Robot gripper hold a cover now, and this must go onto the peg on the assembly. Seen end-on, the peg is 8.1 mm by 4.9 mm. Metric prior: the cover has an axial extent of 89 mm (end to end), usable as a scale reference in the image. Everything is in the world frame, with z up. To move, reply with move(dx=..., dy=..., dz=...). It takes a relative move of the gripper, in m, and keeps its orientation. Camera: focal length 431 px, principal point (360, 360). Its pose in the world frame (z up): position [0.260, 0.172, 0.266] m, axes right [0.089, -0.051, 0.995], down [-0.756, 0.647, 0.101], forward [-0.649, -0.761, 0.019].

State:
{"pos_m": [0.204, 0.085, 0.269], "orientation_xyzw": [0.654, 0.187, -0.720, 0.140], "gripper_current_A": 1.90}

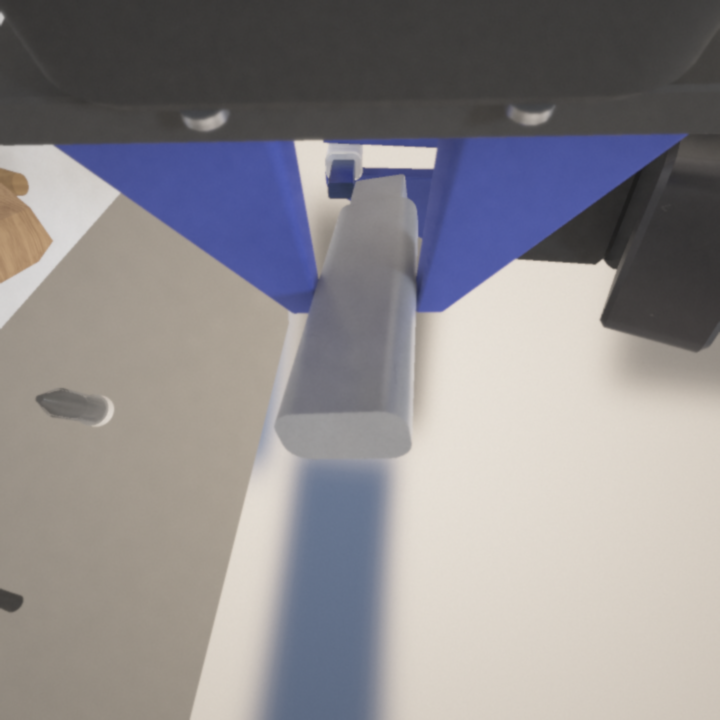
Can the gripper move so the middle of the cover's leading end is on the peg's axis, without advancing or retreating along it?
move(dx=0.000, dy=0.001, dz=-0.013)
